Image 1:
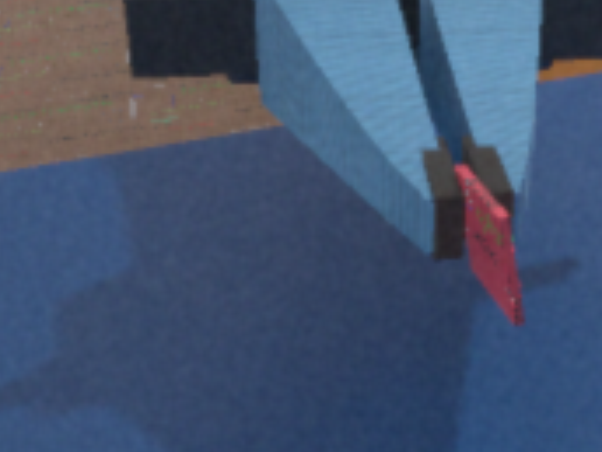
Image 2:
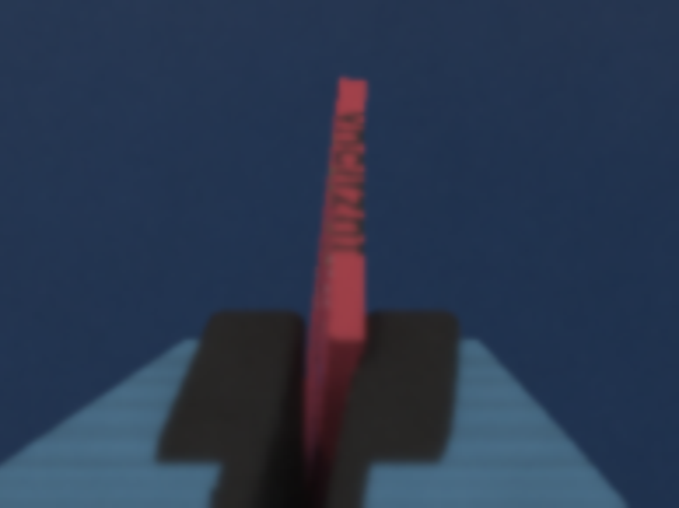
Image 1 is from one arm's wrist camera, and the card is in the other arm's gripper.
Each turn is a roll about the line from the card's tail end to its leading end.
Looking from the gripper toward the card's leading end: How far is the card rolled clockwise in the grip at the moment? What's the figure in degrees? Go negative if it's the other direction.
7

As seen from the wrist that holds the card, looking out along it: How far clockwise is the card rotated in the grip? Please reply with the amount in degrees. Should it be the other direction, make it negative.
7

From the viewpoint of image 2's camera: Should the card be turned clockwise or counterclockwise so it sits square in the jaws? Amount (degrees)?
counterclockwise, 7°
